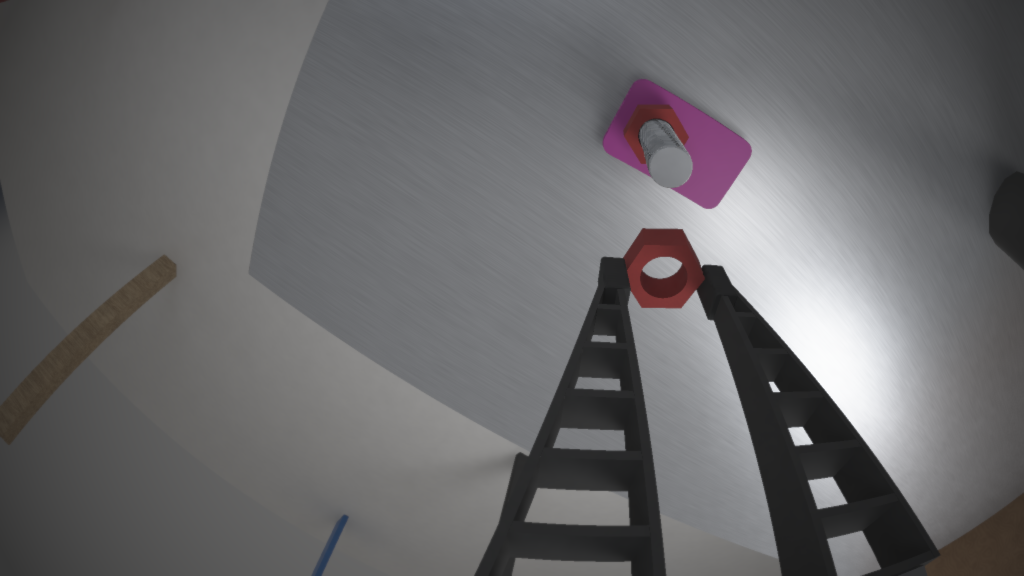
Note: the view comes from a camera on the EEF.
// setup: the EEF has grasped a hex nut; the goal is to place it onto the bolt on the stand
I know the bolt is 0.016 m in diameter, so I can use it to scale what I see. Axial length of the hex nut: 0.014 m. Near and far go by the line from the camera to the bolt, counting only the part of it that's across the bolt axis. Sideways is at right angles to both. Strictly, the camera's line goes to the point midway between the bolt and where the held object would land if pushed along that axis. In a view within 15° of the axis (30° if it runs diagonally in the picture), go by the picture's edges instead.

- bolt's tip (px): (670, 167)
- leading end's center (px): (660, 259)
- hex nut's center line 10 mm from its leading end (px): (663, 272)
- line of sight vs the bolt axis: 18 degrees
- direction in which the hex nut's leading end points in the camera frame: [0.19, -0.55, 0.81]
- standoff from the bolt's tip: 1.2 mm
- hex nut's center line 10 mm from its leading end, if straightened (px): (663, 272)
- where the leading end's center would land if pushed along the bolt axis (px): (660, 257)
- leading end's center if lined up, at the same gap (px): (671, 168)
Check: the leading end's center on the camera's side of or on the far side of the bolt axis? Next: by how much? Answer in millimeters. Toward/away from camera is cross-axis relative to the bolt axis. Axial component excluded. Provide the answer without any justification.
33.1 mm to the far side
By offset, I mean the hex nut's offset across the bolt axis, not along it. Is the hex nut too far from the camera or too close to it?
Too far from the camera, by 33.1 mm.
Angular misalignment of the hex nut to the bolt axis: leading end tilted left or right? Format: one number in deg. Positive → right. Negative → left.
0
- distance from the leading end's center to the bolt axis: 35.4 mm
